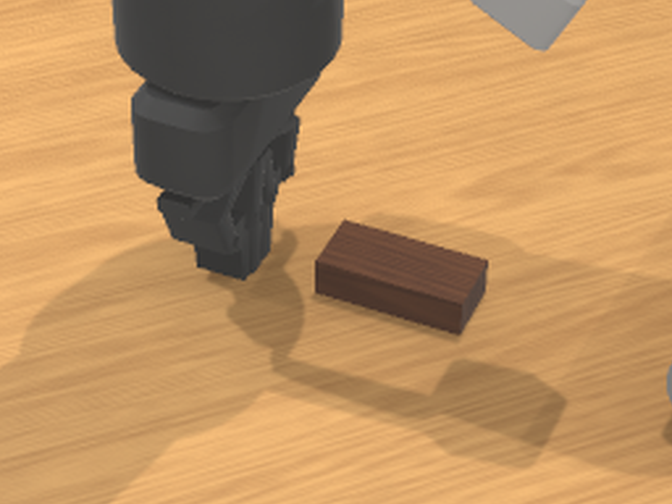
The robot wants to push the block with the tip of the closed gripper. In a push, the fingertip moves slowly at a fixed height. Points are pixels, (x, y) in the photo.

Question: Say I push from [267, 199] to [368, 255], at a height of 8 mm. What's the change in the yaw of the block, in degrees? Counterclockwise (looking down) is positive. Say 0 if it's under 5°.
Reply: 0
